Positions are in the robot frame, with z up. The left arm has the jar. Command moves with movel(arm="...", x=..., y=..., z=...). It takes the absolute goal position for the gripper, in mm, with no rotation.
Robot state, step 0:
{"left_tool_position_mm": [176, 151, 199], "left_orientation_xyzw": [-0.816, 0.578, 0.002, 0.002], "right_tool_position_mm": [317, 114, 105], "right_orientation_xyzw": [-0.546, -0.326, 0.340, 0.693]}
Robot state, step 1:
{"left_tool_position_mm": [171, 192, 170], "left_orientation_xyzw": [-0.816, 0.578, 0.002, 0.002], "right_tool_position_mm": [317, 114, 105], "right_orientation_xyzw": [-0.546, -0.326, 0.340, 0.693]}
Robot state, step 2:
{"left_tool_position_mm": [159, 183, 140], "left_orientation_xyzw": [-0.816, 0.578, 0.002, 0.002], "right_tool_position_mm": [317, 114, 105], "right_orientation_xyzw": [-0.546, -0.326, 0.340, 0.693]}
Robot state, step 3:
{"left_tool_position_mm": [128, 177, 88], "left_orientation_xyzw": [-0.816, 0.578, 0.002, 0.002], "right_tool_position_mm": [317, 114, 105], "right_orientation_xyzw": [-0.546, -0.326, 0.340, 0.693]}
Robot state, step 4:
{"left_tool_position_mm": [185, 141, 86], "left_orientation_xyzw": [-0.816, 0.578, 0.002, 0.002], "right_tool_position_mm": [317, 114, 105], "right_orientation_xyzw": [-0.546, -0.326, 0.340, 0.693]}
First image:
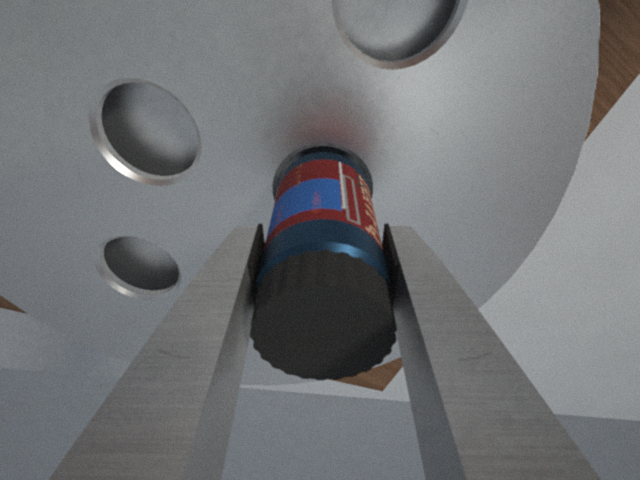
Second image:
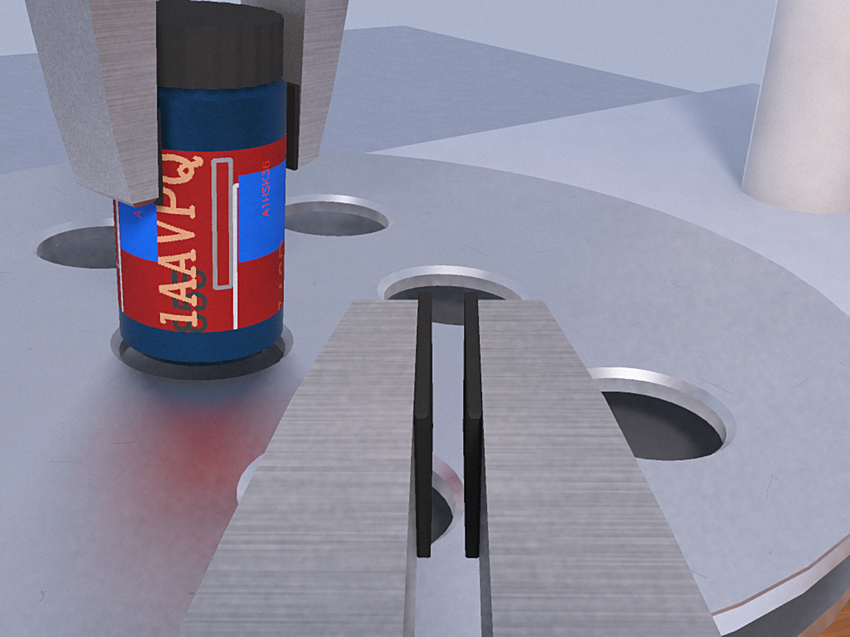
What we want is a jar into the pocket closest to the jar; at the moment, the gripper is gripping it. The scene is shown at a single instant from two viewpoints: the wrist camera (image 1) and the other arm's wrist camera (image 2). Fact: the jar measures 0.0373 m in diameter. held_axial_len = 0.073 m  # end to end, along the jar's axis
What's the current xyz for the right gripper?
[317, 114, 105]
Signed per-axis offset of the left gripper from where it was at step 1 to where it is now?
[14, -51, -84]
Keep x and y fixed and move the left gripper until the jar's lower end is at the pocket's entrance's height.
movel(arm="left", x=185, y=141, z=85)
